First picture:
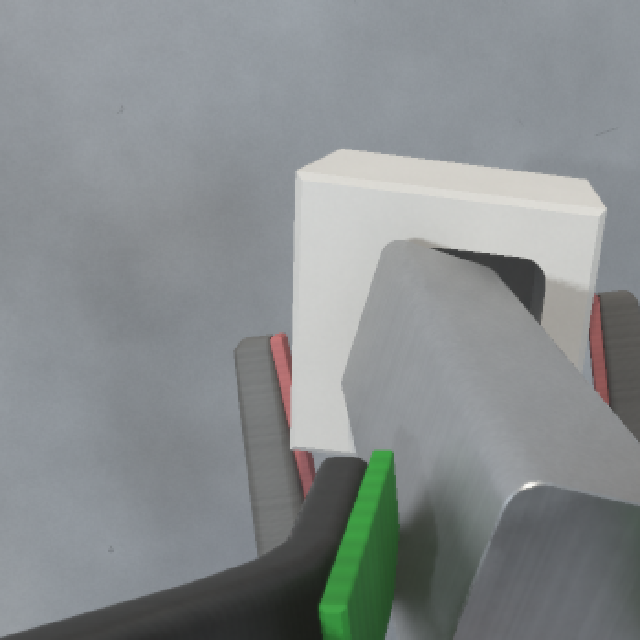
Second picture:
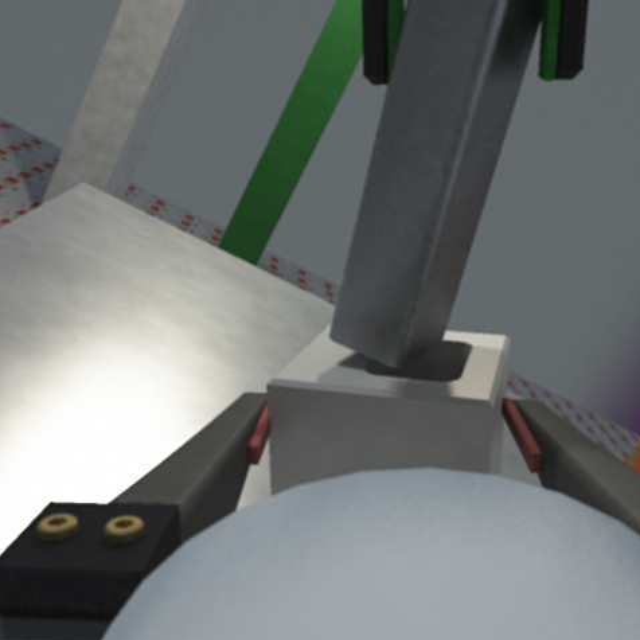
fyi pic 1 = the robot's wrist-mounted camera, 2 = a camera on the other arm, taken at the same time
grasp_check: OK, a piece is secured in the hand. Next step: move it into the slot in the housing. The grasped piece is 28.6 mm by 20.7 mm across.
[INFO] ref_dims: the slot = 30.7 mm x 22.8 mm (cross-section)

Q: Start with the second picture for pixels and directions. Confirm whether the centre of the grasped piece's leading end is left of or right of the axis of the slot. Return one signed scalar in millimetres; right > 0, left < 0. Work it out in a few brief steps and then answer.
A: Leading end at [387, 338], slot at [421, 357]
Gap along the axis ≈ 3.6 mm
Pushed straight in, it lands at [387, 352]
Its miss has a component of 33.9 px left
Scale that way ≈ 4.03 px/mm
Offset = 33.9 / 4.03 = 8.4 mm
Answer: -8.4

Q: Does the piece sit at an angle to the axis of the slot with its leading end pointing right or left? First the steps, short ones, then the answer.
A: Leading end at [387, 338]
50 mm back along its center line: [442, 138]
If it were straight, that would be at [390, 130]
The difference has a component of 51.5 px right
At about 4.45 px/mm, that's 51.5 / 4.45 = 11.6 mm
Its tail end leans asin(11.6 / 50) = 13° that way, so its leading end points left
Answer: Left

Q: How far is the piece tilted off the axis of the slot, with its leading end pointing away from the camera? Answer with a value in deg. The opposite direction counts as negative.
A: 5

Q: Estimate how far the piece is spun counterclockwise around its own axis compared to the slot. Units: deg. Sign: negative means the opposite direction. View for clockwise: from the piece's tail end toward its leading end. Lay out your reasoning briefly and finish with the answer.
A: Across its leading end, its midline runs from [352, 323] to [424, 355]
Matched to the slot, that would run from [348, 326] to [426, 351]
So it's rolled about 14° clockwise
Answer: -14

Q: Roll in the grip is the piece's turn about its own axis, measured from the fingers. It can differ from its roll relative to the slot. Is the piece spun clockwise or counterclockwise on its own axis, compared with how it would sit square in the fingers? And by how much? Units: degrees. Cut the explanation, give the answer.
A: Clockwise, 21 deg

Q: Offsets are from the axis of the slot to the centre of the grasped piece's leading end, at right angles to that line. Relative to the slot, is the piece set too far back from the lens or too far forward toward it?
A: Too far back from the lens, 3.0 mm.

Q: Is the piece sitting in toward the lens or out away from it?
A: out
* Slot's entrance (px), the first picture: [472, 341]
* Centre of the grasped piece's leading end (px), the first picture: [420, 334]
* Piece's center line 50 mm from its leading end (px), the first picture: [483, 465]
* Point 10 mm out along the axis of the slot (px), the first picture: [470, 357]
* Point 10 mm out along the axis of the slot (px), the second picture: [422, 318]
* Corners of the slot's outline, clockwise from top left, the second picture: [389, 335], [474, 342], [458, 383], [360, 374]
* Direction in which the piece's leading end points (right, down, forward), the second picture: [-0.22, 0.89, 0.41]
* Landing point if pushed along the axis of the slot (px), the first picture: [422, 328]

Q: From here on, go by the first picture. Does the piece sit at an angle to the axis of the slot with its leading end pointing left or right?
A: Left

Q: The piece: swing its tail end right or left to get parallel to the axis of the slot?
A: Left
